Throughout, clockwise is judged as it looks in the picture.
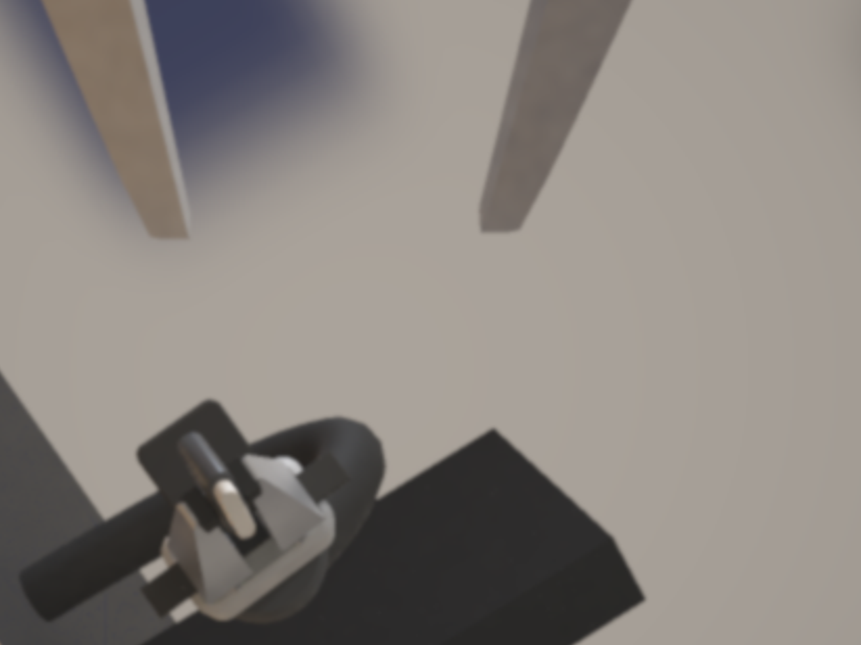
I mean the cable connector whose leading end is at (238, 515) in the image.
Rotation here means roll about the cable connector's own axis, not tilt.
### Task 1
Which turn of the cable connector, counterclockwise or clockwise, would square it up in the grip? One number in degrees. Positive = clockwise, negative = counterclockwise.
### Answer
-6
